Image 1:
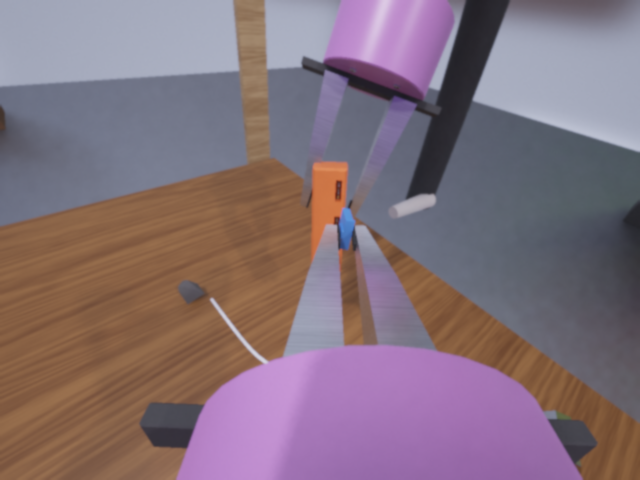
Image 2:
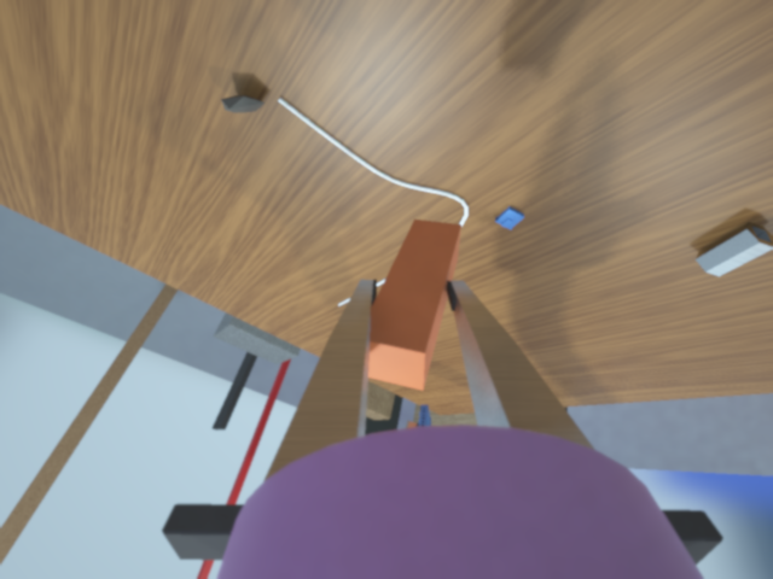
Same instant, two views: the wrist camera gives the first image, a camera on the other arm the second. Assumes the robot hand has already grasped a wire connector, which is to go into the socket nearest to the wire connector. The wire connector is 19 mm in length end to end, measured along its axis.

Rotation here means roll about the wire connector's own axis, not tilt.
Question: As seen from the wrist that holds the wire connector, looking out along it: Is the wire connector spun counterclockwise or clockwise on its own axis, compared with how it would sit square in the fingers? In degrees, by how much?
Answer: 8° clockwise

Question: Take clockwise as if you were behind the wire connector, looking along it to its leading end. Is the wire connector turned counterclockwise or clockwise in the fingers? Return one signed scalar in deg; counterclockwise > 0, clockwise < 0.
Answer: -8

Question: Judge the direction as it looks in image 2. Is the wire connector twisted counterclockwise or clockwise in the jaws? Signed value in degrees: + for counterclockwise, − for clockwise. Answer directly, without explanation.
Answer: 8

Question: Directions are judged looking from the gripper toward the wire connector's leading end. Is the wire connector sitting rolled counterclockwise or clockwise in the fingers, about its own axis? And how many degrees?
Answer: 8° clockwise
